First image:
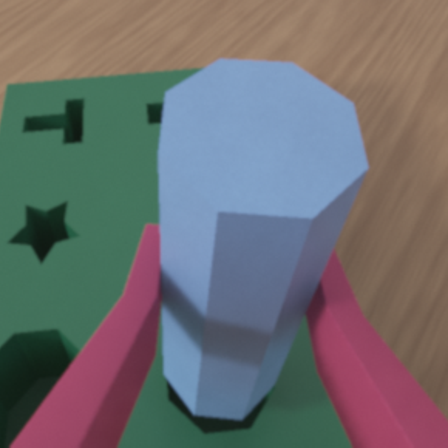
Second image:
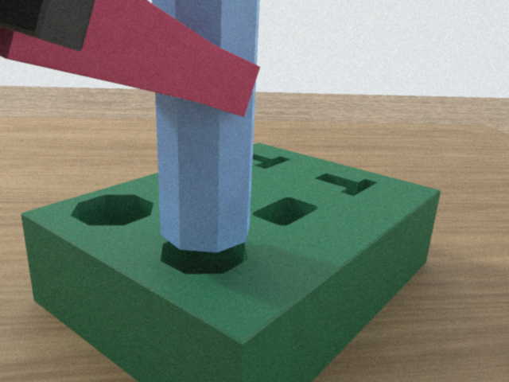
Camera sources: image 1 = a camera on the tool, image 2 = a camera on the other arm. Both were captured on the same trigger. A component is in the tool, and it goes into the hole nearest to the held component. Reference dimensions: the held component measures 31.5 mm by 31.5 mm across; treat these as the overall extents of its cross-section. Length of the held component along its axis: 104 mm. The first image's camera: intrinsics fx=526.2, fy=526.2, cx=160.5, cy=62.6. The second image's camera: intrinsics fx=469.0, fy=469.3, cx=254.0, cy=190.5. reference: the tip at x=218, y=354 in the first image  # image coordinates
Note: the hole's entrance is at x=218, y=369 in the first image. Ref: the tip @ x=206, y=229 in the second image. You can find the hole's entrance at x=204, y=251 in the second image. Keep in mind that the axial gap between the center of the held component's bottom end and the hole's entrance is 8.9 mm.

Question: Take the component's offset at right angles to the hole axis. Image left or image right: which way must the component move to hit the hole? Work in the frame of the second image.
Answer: Image left
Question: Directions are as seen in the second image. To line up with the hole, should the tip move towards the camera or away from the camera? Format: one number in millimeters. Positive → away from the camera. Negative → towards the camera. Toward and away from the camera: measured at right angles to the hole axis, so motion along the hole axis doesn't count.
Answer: -0.7
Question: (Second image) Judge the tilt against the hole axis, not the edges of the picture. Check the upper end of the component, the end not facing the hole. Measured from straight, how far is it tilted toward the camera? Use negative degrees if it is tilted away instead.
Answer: 2°
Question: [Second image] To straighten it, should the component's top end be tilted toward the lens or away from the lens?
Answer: Away from the lens, 2 degrees.
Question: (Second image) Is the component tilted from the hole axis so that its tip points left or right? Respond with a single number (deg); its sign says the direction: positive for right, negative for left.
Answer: 0
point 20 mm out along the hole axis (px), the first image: x=220, y=344
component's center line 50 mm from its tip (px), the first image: x=232, y=278
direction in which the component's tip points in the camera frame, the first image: [0.01, 0.73, 0.68]
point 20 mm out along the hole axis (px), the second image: x=204, y=203
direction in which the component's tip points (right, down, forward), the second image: [-0.05, 0.92, 0.39]
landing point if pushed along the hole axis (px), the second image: x=206, y=250
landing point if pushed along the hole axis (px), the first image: x=217, y=365
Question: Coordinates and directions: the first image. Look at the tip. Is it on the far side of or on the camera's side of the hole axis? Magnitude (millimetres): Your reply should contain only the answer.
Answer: far side, 1.0 mm
